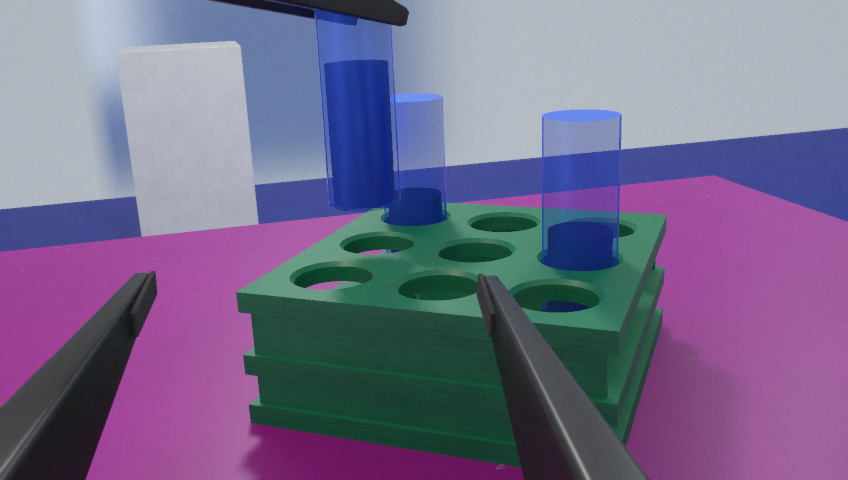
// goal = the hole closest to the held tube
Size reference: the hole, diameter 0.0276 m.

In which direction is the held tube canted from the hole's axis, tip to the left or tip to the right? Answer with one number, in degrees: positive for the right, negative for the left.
0
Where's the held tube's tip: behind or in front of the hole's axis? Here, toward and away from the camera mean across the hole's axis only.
in front
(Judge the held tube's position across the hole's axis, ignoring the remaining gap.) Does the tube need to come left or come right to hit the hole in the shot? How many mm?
Right, 4.4 mm
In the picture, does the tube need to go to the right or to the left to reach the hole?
It needs to go to the right.
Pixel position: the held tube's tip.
(364, 203)
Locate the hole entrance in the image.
(378, 242)
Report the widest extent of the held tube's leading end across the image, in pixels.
65
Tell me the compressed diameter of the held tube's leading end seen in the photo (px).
16
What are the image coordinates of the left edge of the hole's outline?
(343, 244)
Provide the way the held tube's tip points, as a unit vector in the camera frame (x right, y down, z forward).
[0.04, 0.96, 0.29]
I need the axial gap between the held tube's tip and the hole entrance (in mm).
18.4
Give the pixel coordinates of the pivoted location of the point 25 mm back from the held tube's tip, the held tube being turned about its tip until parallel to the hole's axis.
(360, 137)
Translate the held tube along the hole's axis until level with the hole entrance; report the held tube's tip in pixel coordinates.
(367, 249)
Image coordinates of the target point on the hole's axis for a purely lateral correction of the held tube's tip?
(376, 196)
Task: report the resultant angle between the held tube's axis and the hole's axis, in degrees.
0
